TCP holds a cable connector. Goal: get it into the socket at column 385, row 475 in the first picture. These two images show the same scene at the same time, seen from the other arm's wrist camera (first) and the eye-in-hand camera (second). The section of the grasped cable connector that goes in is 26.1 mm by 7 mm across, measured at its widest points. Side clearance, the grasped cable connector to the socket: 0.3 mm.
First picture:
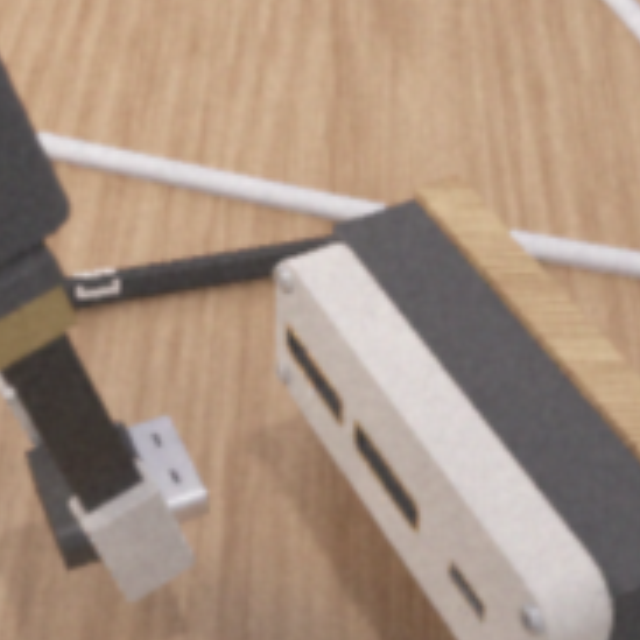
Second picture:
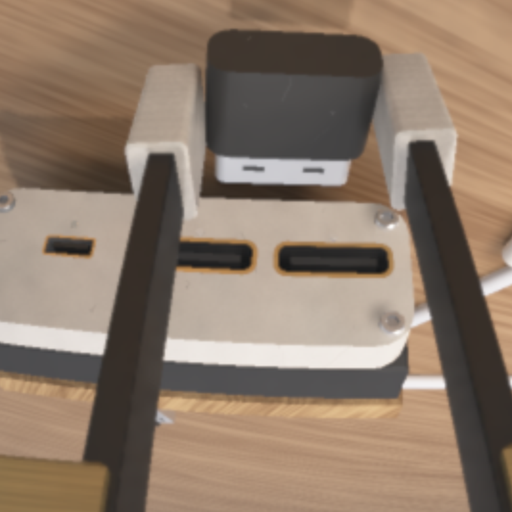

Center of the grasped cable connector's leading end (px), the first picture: (188, 463)
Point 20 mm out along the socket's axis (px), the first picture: (299, 508)
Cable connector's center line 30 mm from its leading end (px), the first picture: (47, 509)
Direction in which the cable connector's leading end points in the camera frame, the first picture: [0.92, -0.29, 0.27]
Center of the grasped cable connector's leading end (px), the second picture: (281, 170)
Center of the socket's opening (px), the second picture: (197, 254)
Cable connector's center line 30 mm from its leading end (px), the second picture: (295, 54)
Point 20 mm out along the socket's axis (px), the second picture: (188, 207)
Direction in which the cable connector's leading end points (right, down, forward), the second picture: [-0.07, 0.72, 0.69]
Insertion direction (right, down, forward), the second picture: [0.01, 0.69, 0.72]
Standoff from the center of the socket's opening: 36 mm
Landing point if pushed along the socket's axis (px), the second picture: (281, 261)
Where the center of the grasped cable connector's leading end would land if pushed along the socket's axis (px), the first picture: (340, 408)

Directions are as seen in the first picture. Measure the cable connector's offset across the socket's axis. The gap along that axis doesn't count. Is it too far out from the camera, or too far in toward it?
Too far out from the camera, 12 mm.

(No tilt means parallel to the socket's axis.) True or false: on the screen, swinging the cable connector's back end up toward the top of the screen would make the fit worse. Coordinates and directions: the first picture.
True

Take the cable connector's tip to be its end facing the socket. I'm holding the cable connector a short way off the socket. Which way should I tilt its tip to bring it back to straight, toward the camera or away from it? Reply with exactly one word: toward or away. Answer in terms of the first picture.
away

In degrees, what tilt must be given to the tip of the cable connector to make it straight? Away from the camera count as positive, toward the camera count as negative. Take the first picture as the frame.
+5°

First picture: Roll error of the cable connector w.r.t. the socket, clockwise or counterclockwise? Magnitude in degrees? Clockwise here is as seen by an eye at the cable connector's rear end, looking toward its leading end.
Counterclockwise, 4 deg

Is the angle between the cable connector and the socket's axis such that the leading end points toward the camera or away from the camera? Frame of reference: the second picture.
Toward
